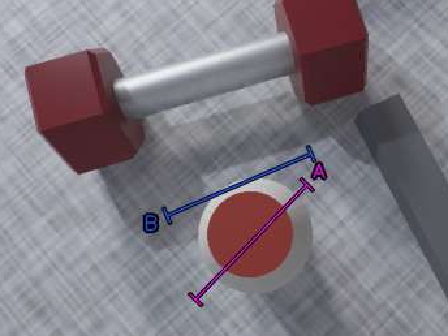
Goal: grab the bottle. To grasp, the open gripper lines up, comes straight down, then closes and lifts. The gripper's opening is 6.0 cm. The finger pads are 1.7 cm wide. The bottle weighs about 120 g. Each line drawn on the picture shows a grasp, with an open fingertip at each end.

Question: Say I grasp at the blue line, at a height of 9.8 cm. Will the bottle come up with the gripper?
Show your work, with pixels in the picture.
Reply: Open fingertips: (166, 215) and (311, 153)
Way in: clear.
The fingers overlap it by 2.1 cm from their tips.
They only catch its edge, so the first finger pushes it aside.
Answer: No
